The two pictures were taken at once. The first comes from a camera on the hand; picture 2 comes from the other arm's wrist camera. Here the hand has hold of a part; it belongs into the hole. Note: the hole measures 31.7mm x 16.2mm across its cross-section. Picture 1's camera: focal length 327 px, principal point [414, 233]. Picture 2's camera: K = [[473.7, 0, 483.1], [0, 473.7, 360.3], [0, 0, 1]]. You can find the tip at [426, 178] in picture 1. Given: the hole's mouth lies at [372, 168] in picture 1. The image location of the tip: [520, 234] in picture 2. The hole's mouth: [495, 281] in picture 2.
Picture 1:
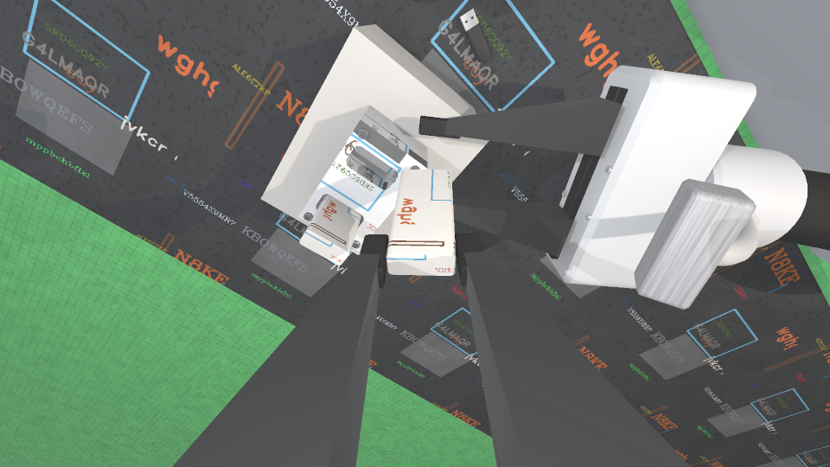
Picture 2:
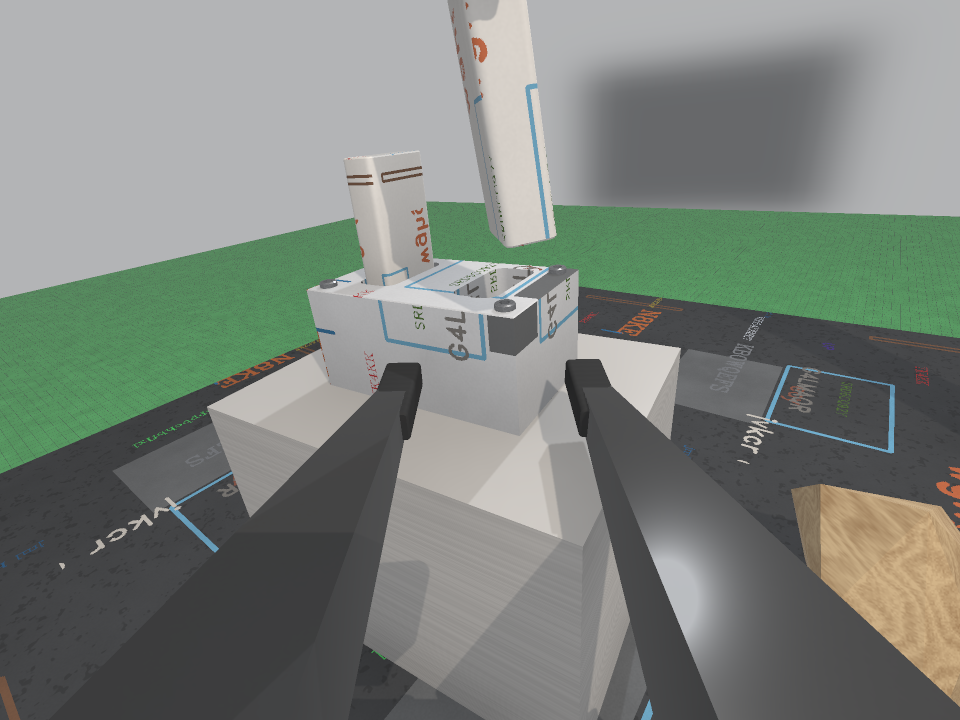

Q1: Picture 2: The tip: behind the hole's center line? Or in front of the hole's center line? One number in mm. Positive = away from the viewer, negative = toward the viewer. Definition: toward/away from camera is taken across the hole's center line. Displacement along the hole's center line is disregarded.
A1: -33.0
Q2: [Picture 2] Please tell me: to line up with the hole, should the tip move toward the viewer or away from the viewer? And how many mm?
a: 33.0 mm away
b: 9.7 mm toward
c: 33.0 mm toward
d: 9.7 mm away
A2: a
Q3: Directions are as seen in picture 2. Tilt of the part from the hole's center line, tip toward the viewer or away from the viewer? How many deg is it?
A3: Toward, 1°
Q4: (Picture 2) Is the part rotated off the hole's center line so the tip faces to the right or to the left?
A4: Right
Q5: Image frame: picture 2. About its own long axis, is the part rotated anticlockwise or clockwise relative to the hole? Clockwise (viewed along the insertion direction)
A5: Anticlockwise
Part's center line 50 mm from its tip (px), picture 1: [422, 236]
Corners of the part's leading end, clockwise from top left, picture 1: [402, 169], [450, 169], [450, 187], [403, 187]
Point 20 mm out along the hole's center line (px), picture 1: [367, 182]
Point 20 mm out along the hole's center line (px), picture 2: [491, 220]
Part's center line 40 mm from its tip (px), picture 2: [490, 47]
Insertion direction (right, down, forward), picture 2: [0.08, 0.90, 0.44]
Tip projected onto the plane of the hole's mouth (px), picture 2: [523, 315]
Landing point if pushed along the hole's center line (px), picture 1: [426, 164]
